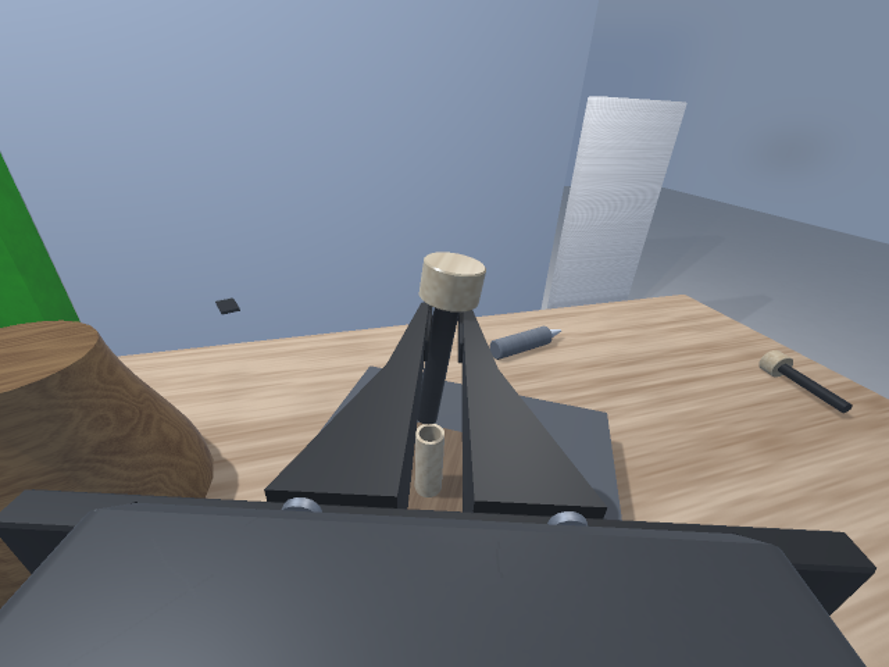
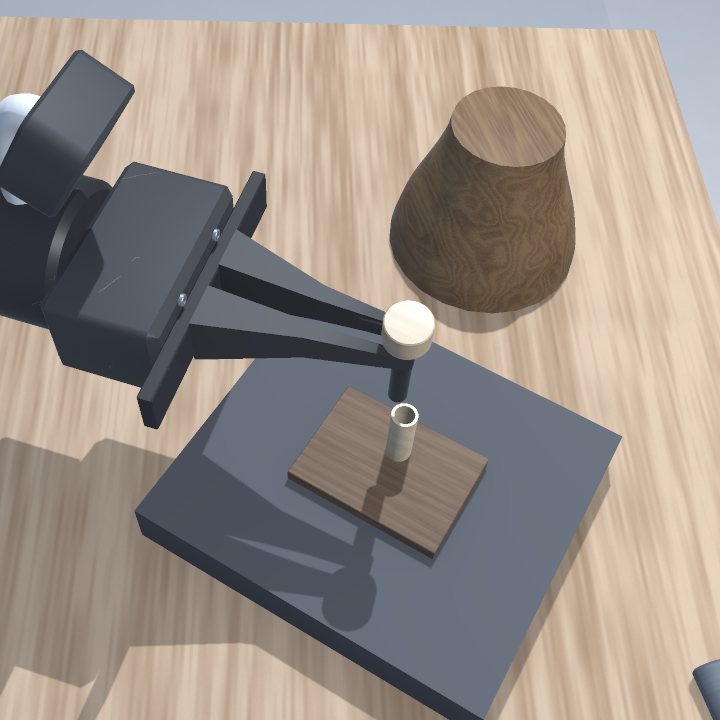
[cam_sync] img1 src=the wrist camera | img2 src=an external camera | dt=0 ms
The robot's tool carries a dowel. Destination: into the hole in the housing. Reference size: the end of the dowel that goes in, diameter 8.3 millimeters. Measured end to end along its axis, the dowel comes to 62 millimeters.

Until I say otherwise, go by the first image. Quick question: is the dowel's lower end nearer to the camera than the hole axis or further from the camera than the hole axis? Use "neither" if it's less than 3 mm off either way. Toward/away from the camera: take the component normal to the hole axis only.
Nearer
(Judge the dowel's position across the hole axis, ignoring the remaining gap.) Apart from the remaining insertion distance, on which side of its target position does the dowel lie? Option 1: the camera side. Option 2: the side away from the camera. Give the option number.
1
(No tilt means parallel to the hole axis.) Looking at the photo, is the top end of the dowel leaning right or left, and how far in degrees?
Right, 6.8°
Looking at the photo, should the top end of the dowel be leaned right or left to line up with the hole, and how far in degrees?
Left, 6.8°
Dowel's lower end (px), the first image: [426, 417]
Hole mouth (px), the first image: [430, 433]
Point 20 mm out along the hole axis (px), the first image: [431, 394]
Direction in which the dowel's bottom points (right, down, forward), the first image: [-0.16, 0.86, 0.48]
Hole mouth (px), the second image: [404, 415]
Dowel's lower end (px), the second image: [397, 393]
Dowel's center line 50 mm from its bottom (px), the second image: [406, 337]
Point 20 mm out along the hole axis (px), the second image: [409, 390]
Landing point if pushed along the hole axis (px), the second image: [395, 409]
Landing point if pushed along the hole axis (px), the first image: [425, 442]
